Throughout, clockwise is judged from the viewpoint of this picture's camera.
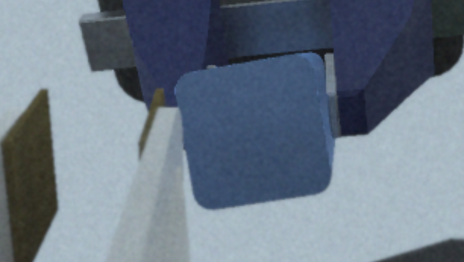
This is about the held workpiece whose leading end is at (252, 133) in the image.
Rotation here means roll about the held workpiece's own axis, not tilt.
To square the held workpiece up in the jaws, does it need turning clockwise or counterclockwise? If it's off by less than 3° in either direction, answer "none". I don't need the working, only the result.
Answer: clockwise
